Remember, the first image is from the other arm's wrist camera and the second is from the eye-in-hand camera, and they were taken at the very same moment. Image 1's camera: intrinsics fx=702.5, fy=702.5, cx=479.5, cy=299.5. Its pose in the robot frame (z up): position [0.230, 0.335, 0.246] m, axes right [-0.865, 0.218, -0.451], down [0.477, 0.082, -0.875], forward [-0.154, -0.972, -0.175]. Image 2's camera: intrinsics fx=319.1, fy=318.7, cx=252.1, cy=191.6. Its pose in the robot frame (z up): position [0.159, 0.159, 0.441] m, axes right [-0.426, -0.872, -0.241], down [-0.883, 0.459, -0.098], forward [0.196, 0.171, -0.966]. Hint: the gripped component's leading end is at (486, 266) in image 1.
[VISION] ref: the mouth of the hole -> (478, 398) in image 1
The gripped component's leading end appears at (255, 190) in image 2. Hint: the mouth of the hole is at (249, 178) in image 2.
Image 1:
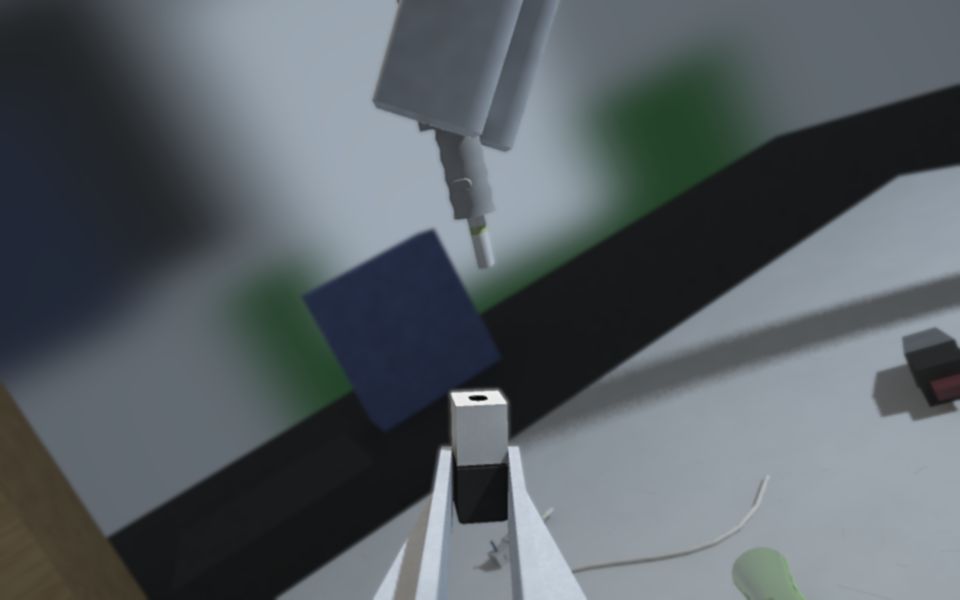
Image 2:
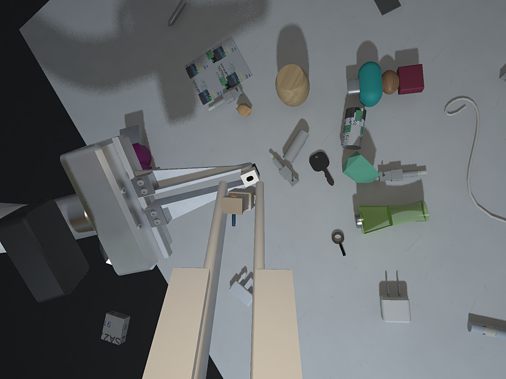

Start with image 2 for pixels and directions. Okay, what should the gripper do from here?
Tilt the gripped component's tail end 13° right and 8° farther from the camera, pivoting on its tip. Roll it 24° counterclockwise, as seen from its tail end. Move the gripped component 4.6 mm left and 0.5 mm closer to the camera. Then slide it straight in.
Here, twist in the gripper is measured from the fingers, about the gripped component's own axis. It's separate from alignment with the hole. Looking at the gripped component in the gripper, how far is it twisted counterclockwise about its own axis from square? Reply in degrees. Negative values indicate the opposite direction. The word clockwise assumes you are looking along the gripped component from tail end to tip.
-1
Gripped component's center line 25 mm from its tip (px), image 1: (459, 143)
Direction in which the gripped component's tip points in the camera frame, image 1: [0.22, 0.95, 0.24]
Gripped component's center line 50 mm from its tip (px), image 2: (234, 203)
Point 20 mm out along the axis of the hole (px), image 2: (249, 186)
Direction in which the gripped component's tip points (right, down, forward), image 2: [0.23, -0.15, 0.96]
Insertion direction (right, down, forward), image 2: [0.02, -0.31, 0.95]
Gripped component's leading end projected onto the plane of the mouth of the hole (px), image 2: (255, 179)
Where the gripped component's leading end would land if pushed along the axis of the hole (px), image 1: (488, 393)
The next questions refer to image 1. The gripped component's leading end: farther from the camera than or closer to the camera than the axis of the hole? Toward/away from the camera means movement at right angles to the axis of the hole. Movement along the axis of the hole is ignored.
Farther
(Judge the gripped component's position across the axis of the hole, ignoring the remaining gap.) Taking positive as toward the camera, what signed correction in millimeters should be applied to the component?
+4.0 mm
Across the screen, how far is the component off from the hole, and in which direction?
2.2 mm to the right
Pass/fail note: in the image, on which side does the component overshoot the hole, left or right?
Right
